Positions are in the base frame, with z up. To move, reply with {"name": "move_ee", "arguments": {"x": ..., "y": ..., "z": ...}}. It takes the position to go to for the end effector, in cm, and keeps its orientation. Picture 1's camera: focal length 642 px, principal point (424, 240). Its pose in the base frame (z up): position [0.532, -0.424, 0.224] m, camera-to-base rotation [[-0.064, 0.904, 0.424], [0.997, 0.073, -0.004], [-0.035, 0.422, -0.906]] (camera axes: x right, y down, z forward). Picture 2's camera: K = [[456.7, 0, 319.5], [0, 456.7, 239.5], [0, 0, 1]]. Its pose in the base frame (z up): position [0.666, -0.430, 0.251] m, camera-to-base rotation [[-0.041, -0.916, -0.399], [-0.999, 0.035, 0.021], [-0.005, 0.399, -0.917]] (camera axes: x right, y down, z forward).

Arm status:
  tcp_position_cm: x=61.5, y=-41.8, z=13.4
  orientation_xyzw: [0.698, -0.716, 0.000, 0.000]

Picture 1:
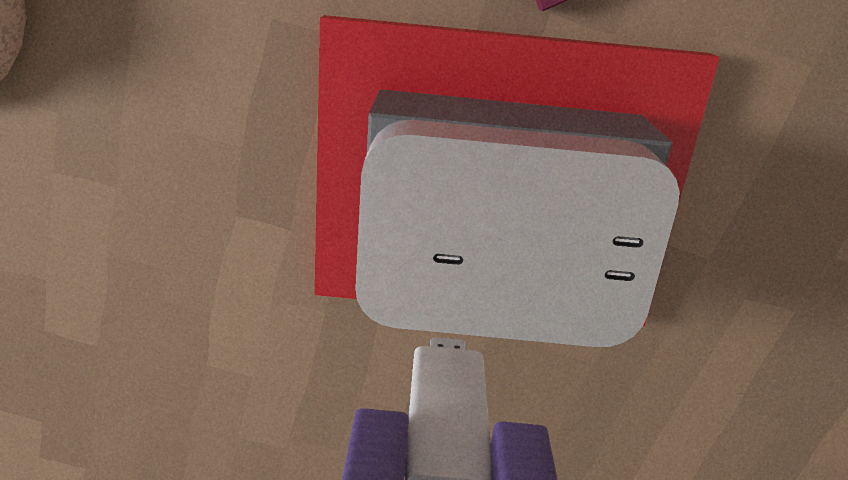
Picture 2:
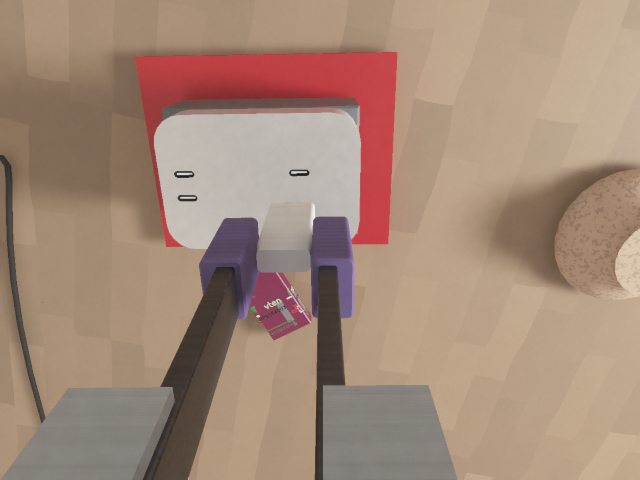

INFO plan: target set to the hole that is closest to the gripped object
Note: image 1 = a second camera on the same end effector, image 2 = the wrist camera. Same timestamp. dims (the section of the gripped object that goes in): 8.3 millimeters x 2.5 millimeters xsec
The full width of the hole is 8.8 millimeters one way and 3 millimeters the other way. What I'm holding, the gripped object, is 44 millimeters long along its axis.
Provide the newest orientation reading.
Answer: [0.698, -0.716, 0.000, 0.000]
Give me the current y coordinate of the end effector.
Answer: -41.8
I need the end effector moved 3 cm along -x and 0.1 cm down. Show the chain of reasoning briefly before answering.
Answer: Now at x=61.5, y=-41.8, z=13.4
Move by x=-3.0, y=0.0, z=-0.1
x: 61.5 - 3.0 = 58.5
y: -41.8 + 0.0 = -41.8
z: 13.4 - 0.1 = 13.3
Answer: {"name": "move_ee", "arguments": {"x": 58.5, "y": -41.8, "z": 13.3}}
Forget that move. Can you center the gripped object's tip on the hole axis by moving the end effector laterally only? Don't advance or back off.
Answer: {"name": "move_ee", "arguments": {"x": 61.5, "y": -41.8, "z": 13.4}}
